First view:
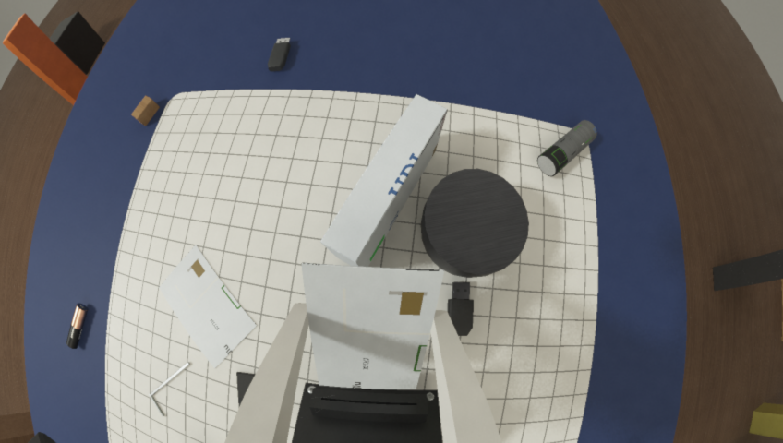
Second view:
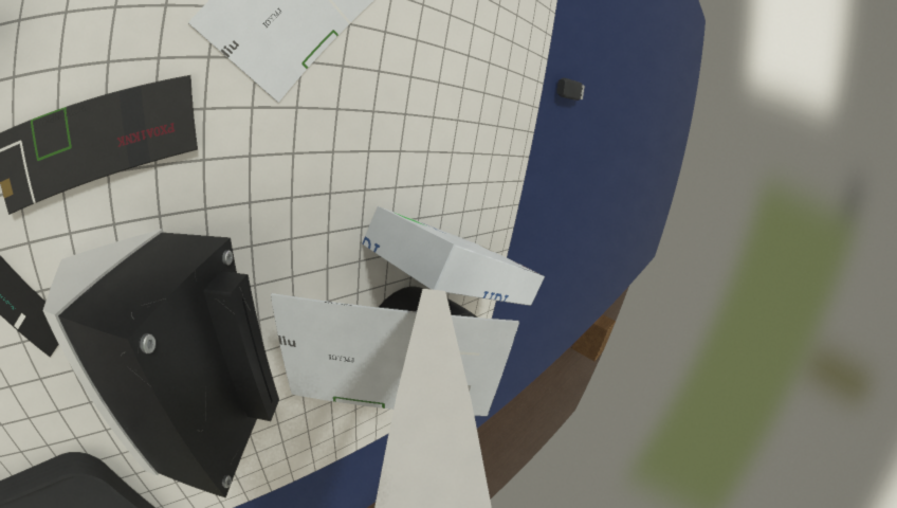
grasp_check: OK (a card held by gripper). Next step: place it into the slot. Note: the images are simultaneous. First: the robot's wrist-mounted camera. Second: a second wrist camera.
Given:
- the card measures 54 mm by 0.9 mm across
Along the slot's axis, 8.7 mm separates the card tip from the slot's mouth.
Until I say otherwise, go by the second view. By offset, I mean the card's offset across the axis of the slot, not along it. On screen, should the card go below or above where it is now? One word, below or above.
below
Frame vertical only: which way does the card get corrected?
Toward the bottom
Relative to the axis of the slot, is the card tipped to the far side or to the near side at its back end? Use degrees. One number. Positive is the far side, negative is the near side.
1
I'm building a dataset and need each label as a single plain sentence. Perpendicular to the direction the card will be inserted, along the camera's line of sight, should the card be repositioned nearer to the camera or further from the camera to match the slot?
It should be repositioned nearer to the camera.
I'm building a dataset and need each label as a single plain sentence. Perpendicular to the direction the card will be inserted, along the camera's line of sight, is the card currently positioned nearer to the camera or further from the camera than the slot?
It is positioned further from the camera.
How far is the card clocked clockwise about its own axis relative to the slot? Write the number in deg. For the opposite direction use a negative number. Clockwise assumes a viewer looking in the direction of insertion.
-2
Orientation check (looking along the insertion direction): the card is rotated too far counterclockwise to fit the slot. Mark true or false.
True
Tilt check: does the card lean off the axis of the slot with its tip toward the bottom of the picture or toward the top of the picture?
Up
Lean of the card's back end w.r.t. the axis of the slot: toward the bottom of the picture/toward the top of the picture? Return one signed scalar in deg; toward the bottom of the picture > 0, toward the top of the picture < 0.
2
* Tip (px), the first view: (367, 388)
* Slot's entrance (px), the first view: (368, 402)
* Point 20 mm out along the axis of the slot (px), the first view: (368, 385)
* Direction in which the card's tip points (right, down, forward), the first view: [-0.07, 0.87, 0.48]
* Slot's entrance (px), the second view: (257, 356)
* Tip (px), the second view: (281, 350)
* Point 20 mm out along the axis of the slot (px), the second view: (305, 364)
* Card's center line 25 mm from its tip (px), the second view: (342, 359)
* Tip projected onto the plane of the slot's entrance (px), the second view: (261, 347)
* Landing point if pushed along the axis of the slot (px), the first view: (367, 395)
